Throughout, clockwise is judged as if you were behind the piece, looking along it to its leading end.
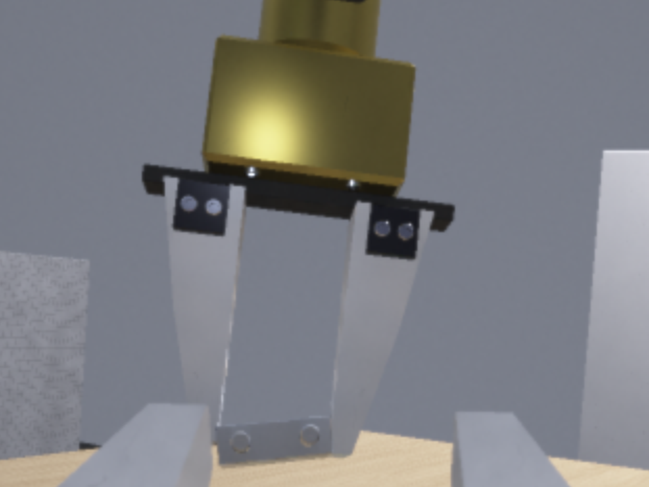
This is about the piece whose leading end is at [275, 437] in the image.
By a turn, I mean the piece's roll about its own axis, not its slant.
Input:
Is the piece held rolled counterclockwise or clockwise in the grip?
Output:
clockwise
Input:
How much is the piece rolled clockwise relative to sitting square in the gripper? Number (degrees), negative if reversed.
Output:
12
